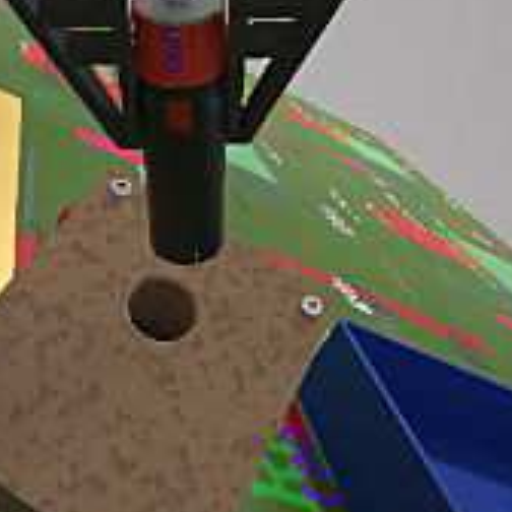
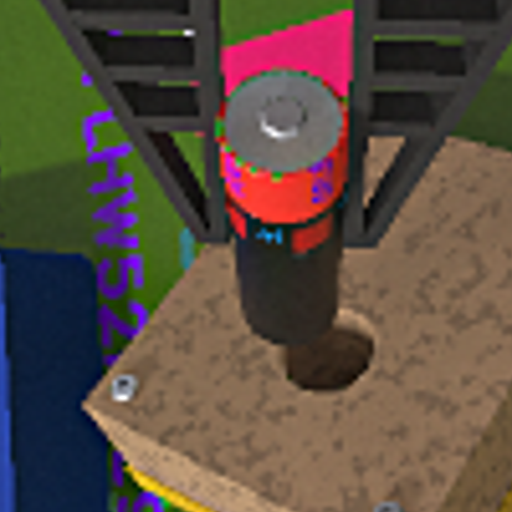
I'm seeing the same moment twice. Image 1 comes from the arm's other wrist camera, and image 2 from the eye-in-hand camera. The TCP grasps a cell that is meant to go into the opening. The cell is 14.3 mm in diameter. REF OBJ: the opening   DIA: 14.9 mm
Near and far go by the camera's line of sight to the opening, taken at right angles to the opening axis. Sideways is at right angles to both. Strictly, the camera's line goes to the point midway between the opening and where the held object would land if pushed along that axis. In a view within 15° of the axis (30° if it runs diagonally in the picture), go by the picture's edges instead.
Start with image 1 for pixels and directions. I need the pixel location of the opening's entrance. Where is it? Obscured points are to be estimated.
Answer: [162, 308]
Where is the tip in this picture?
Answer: [187, 239]
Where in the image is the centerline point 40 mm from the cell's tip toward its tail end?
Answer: [180, 59]
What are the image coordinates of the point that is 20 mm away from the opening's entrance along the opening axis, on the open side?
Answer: [185, 260]
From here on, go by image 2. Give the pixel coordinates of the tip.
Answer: [290, 302]
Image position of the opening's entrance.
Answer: [327, 350]
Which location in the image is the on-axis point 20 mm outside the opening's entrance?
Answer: [294, 277]
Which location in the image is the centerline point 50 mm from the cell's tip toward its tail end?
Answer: [283, 120]
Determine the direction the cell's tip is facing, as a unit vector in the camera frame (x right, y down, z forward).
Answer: [0.01, 0.47, 0.88]
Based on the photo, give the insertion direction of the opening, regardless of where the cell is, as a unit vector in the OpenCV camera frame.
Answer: [0.26, 0.63, 0.73]
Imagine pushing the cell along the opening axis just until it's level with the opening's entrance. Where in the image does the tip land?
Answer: [324, 375]
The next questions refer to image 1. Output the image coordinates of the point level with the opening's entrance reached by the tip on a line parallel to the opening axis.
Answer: [164, 289]
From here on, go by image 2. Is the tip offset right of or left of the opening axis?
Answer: Left
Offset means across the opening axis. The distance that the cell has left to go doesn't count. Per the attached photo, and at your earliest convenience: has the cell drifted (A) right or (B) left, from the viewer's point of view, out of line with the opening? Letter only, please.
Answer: B
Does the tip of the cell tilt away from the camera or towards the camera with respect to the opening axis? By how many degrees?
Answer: Away, 17°
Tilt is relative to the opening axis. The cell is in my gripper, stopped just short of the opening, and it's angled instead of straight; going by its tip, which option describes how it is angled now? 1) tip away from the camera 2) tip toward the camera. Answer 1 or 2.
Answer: 1
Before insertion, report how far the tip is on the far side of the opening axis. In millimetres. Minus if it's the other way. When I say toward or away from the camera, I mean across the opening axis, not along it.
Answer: -4.1
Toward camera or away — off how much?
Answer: 4.1 mm toward the camera.
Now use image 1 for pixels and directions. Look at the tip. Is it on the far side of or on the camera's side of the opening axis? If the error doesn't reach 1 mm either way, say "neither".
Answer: Far side
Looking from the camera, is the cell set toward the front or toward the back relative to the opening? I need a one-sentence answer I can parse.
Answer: It is set toward the back.
